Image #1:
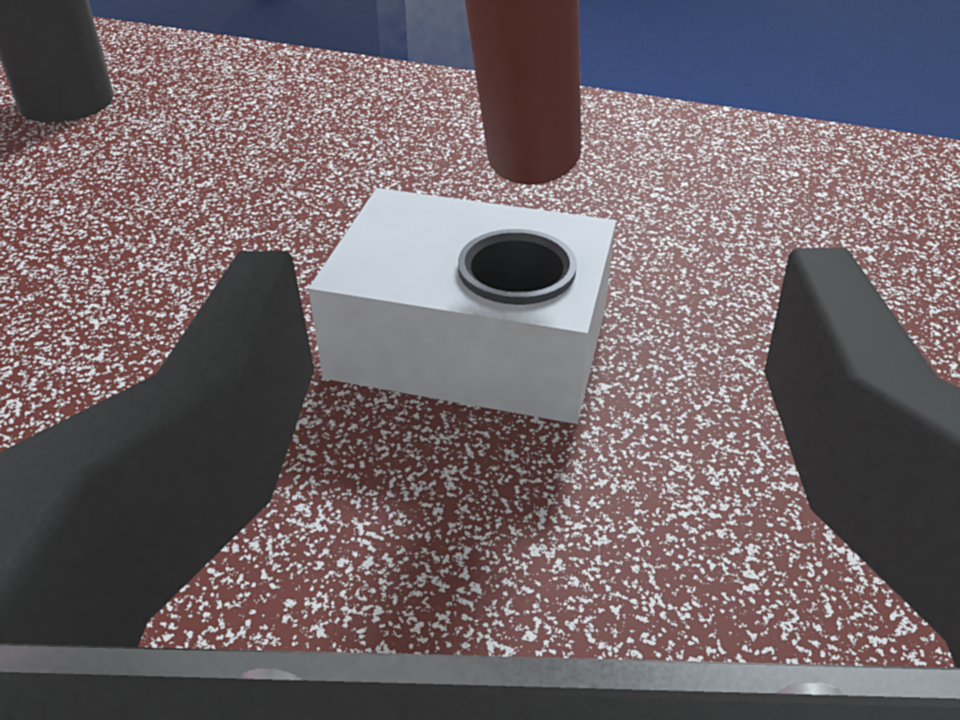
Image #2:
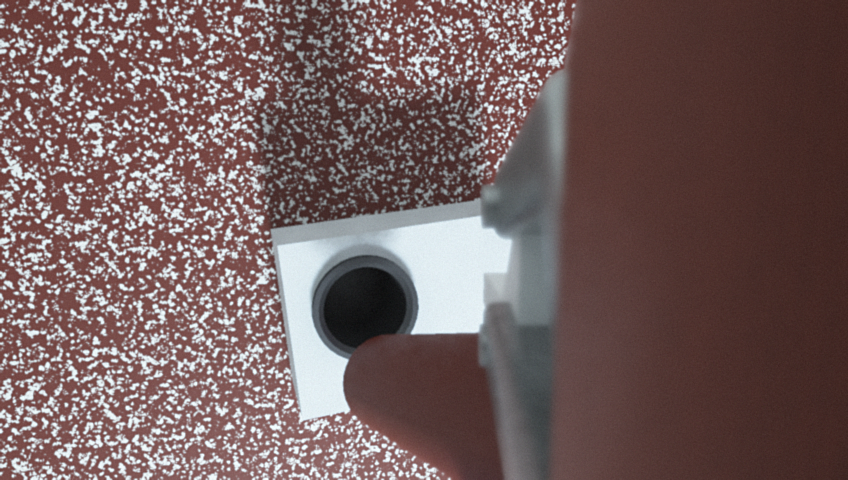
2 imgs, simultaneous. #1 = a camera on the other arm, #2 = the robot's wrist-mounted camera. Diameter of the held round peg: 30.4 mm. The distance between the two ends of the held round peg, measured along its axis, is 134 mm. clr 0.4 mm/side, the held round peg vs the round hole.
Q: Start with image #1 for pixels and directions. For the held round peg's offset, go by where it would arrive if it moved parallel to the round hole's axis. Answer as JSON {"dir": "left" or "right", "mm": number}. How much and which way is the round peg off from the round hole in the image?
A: {"dir": "right", "mm": 4}
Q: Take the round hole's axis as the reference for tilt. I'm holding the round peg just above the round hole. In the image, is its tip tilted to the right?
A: Yes
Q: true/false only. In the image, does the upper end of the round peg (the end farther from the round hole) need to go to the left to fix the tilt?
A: false
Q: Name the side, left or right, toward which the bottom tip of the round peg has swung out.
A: right
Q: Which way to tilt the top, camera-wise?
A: Away from the camera.
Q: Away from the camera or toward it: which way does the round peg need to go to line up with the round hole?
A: toward
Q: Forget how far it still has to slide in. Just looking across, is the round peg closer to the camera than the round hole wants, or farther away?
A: farther away
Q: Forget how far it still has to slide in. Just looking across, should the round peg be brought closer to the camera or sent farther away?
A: closer
